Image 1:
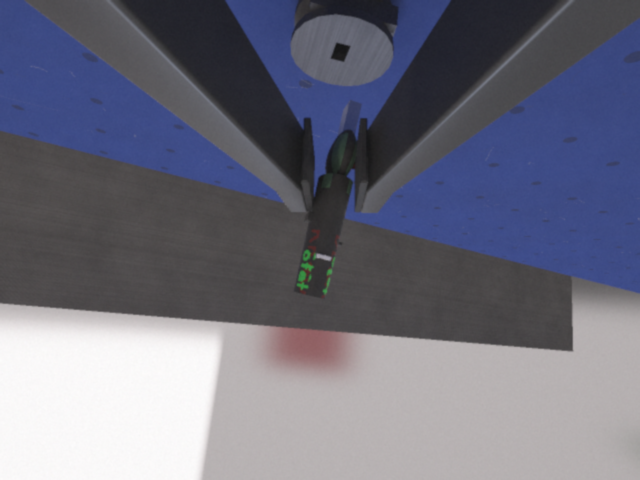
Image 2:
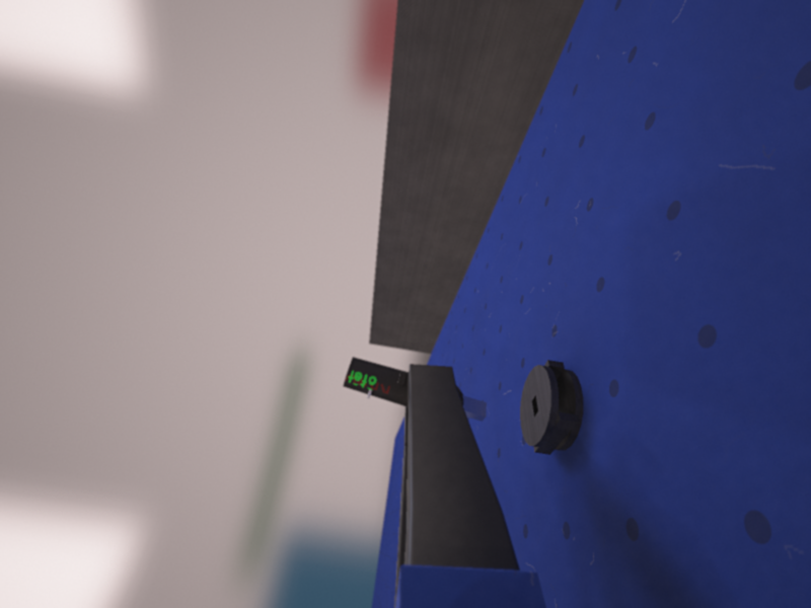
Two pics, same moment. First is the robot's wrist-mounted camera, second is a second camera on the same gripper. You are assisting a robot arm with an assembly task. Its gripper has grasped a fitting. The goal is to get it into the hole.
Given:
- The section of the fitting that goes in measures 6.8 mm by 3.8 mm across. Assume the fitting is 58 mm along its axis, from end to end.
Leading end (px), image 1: (352, 106)
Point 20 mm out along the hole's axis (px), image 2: (486, 398)
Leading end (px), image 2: (484, 412)
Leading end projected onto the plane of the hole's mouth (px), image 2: (531, 419)
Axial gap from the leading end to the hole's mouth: 19.6 mm
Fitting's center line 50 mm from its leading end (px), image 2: (366, 376)
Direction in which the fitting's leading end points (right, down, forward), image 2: [0.96, 0.29, 0.04]
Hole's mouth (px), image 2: (535, 406)
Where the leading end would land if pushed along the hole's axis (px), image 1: (358, 49)
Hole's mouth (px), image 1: (340, 52)
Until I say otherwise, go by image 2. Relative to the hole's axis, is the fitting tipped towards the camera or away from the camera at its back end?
Towards
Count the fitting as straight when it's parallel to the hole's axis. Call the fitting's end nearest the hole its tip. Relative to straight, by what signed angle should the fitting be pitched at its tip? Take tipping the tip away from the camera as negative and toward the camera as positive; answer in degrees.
+2°
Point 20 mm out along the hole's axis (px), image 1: (333, 109)
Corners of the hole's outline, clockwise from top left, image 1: (336, 42), (350, 46), (344, 62), (330, 58)
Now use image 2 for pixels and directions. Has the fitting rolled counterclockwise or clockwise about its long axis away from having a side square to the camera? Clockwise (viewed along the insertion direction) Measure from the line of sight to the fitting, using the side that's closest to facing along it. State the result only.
Counterclockwise
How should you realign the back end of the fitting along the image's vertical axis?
Tilt it down
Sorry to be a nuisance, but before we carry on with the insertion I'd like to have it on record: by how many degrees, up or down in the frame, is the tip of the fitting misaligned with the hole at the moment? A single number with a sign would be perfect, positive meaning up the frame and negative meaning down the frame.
-7°
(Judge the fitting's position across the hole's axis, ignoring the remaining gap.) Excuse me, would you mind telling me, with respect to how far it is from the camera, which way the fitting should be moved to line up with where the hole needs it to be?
Nearer the camera
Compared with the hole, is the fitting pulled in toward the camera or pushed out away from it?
Pushed out
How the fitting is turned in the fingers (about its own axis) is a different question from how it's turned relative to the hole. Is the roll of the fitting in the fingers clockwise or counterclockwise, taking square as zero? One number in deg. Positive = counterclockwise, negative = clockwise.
-15
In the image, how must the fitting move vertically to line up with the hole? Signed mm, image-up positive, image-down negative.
+5.5 mm
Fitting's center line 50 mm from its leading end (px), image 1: (315, 268)
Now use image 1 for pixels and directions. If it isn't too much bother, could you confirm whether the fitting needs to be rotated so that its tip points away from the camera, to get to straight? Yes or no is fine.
Yes
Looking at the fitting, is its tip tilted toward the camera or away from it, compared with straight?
toward
